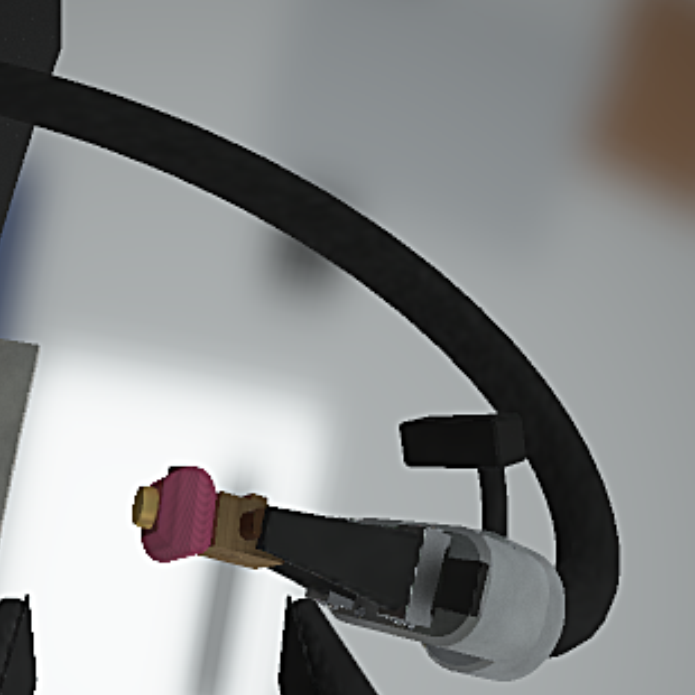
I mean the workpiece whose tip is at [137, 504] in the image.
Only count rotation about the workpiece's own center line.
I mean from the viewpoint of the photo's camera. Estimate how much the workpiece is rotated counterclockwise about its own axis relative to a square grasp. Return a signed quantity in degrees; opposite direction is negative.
12.5
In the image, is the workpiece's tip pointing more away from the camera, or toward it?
toward
